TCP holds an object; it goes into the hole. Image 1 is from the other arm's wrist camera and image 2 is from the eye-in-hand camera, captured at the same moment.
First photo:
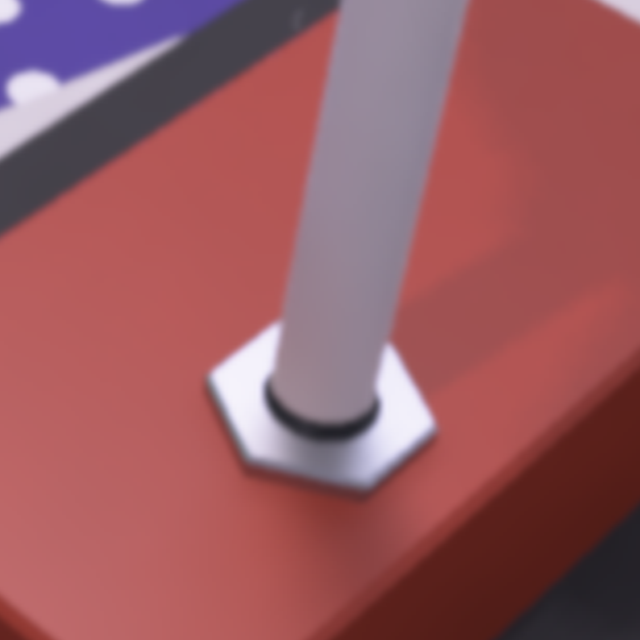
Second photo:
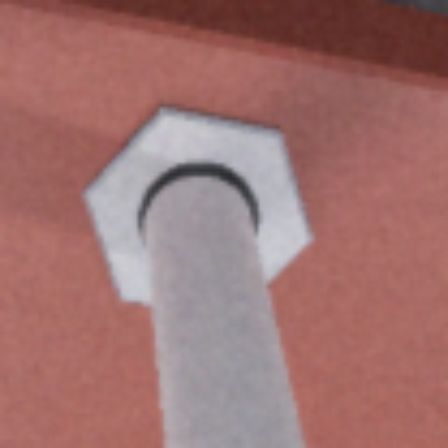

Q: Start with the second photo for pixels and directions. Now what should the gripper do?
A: It's lined up and straight, so guide it straight in.
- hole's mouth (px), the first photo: (321, 398)
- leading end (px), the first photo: (323, 382)
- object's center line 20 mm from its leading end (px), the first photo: (365, 182)
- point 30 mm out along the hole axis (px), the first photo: (387, 89)
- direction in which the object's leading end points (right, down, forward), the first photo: [-0.03, 0.76, 0.65]
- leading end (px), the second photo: (197, 227)
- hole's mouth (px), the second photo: (198, 219)
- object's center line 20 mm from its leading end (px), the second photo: (213, 321)
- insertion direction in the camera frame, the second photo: [0.02, -0.37, 0.93]
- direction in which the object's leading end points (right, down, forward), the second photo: [0.02, -0.37, 0.93]
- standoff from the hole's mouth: 1.4 mm
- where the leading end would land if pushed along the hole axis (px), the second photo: (196, 221)
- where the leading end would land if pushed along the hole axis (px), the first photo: (320, 396)
